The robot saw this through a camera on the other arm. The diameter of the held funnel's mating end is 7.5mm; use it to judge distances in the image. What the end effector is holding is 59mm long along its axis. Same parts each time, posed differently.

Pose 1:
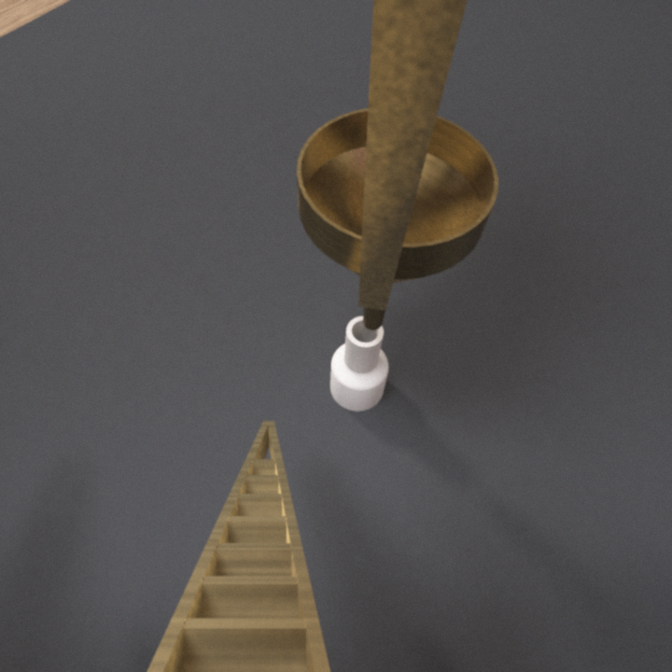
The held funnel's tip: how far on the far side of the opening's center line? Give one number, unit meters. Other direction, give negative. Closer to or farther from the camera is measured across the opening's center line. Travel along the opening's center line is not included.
-0.0029

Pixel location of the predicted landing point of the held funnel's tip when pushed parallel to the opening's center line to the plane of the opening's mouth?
(369, 339)

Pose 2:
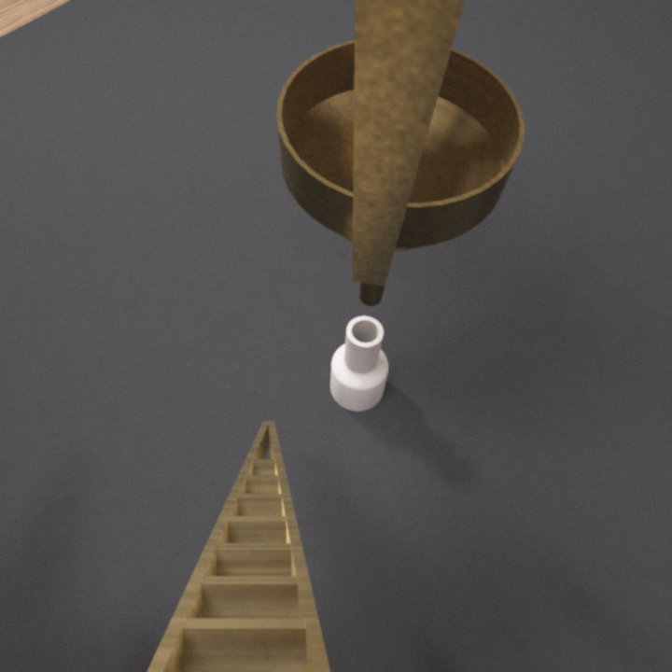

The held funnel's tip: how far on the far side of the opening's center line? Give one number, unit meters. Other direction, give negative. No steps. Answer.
-0.0080

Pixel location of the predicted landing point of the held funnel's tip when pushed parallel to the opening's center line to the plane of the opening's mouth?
(362, 352)

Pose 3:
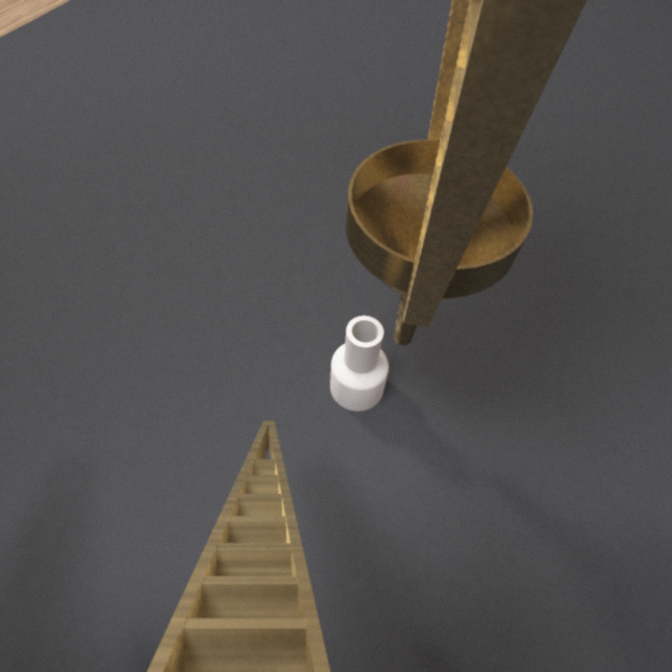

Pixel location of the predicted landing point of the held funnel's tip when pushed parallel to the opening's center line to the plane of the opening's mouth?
(402, 338)

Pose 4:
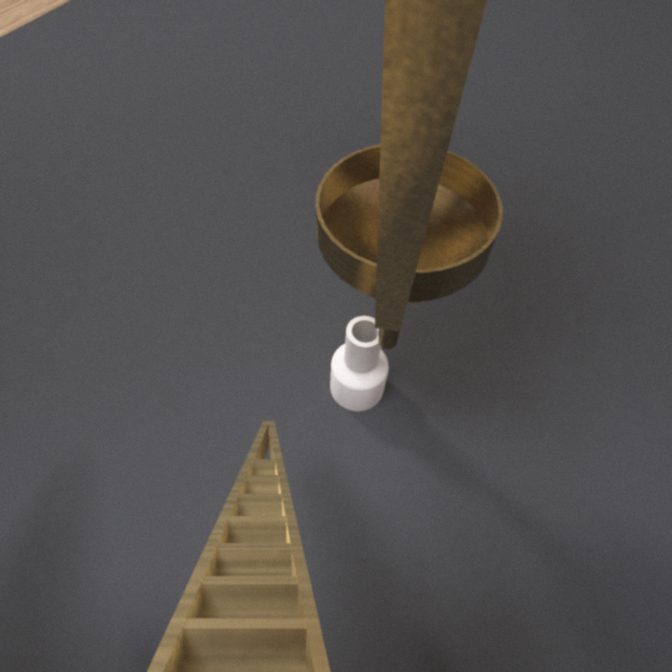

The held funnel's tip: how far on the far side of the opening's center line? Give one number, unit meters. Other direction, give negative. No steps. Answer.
-0.0026

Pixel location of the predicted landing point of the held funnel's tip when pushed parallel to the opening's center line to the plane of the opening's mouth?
(387, 342)

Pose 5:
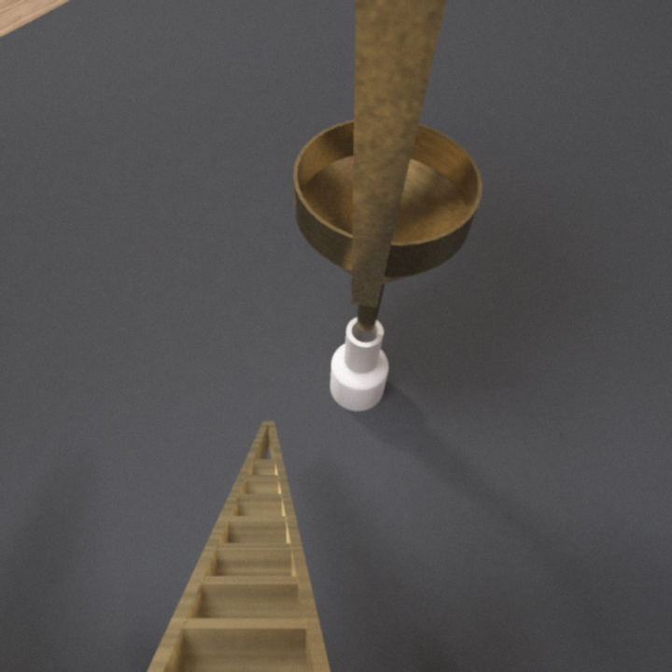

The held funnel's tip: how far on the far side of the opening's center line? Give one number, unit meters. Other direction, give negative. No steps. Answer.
0.0000

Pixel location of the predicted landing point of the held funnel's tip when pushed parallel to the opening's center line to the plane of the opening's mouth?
(365, 331)
